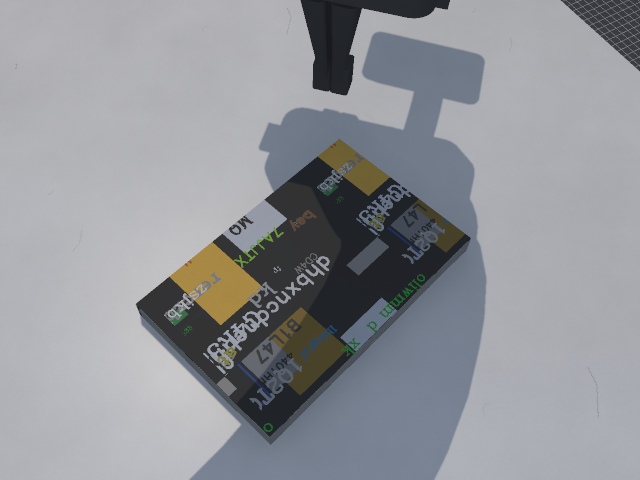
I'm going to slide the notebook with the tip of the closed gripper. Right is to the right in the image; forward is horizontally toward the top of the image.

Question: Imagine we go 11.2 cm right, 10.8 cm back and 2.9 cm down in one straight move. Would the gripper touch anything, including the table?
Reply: Yes.
